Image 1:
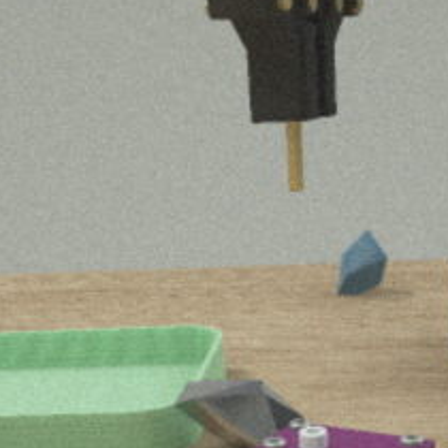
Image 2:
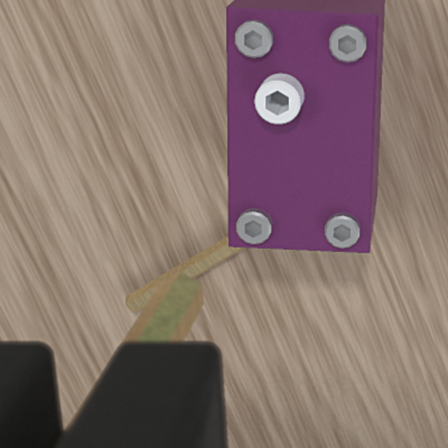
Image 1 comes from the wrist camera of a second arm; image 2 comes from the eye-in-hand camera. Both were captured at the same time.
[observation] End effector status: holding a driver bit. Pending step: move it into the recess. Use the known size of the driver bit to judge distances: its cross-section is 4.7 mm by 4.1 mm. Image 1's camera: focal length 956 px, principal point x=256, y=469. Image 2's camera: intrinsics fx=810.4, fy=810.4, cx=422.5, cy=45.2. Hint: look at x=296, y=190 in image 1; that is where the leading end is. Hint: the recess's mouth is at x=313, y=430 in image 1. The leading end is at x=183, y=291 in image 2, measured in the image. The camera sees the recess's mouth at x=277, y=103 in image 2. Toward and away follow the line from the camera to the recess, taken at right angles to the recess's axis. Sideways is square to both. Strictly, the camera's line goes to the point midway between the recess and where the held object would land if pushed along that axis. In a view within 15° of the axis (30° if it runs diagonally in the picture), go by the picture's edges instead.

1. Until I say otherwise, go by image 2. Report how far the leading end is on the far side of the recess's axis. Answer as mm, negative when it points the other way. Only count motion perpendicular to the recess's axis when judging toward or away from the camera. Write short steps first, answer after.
Image 2: leading end at x=183, y=291, recess at x=277, y=103
Image 1: leading end at x=296, y=190, recess at x=313, y=430
Let g be the gap along the axis, d the offset away from image 2's camera, and s the offset to the right in image 2
s ≈ 1.1 mm
In image 2 it looks 20.6 mm out along the axis: 0.35 g + 0.94 d - 0.01 s = 20.6
In image 1 it looks 67.5 mm out along the axis: 0.93 g - 0.29 d + 0.21 s = 67.5
Solving: g = 70.9 mm, d = -4.5 mm
So: -4.5
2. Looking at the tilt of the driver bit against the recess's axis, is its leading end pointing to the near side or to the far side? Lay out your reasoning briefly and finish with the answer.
If it were straight, the driver bit would be seen about 34° from end-on
It's seen about 37° from end-on
Its rear end leans 37 - 34 = 3° to the far side, so its leading end points to the near side
So: near side
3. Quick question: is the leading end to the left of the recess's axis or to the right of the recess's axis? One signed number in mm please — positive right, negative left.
+1.1
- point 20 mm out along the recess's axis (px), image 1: x=310, y=367
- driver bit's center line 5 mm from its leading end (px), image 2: x=165, y=321
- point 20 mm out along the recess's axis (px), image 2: x=255, y=141
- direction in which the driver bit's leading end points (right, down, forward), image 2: [0.05, -0.27, 0.96]
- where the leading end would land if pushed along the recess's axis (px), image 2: x=293, y=85
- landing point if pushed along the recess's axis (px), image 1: x=307, y=426
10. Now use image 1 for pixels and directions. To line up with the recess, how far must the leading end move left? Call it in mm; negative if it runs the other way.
-1.7
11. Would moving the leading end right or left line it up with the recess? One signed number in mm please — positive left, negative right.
-1.7
